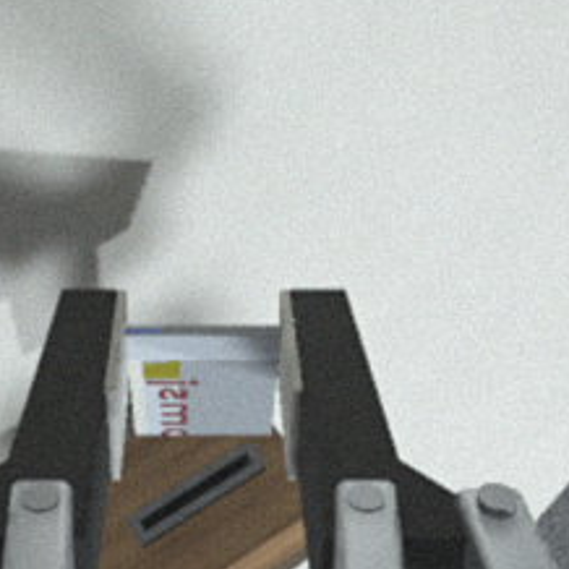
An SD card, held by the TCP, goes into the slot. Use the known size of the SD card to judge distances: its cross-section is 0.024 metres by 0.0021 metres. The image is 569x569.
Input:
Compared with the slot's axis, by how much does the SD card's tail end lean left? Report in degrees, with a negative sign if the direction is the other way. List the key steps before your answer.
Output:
Leading end at (203, 430)
30 mm back along its center line: (203, 337)
If it were straight, that would be at (182, 348)
The difference has a component of 23.1 px right
At about 6.44 px/mm, that's 23.1 / 6.44 = 3.6 mm
Its tail end leans asin(3.6 / 30) = 7° that way, so its leading end points left
Answer: -7
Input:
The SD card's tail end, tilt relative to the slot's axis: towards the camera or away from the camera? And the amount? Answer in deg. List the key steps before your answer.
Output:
If it were straight, the SD card would be seen about 25° from end-on
It's seen about 28° from end-on
Its tail end leans 28 - 25 = 3° away from the camera, so its leading end points towards the camera
Answer: 3 degrees away
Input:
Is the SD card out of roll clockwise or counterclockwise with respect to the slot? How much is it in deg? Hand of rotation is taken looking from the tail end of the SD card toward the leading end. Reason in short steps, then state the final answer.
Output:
Across its leading end, its midline runs from (136, 430) to (271, 430)
Matched to the slot, that would run from (145, 462) to (259, 398)
So it's rolled about 32° clockwise
Answer: 32 degrees clockwise
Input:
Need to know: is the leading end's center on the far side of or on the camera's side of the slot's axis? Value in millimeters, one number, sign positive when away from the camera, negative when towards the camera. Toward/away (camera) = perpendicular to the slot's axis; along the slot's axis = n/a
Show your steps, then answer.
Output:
Leading end at (203, 430), slot at (196, 491)
Gap along the axis ≈ 20.1 mm
Pushed straight in, it lands at (214, 473)
Its miss has a component of 11.9 px away from the camera
Scale that way ≈ 4.89 px/mm
Offset = 11.9 / 4.89 = 2.4 mm
Answer: 2.4
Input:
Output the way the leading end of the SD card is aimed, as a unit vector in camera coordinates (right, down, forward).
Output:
[0.00, 0.61, 0.79]
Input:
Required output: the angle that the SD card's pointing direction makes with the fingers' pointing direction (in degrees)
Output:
67
